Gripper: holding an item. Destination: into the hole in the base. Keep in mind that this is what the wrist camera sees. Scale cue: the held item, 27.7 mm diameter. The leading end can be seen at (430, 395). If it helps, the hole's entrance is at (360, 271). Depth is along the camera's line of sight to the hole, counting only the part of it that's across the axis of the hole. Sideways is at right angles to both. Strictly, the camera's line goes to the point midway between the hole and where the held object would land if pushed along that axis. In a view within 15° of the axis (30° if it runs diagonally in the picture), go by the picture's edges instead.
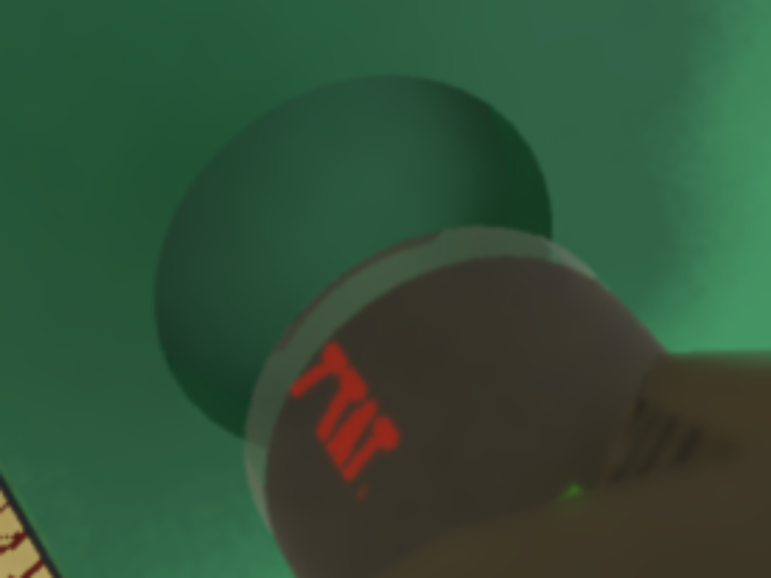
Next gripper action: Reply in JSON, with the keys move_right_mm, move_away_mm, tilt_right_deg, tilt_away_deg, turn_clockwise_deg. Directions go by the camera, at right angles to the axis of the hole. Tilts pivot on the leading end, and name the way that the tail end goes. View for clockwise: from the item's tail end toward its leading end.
{"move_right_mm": 1.4, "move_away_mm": 0.5, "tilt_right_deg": 0, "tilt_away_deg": 0, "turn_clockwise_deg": 0}
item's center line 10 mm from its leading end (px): (487, 472)
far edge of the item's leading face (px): (509, 498)
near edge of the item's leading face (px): (344, 282)
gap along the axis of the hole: 17.8 mm
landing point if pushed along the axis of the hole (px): (342, 278)
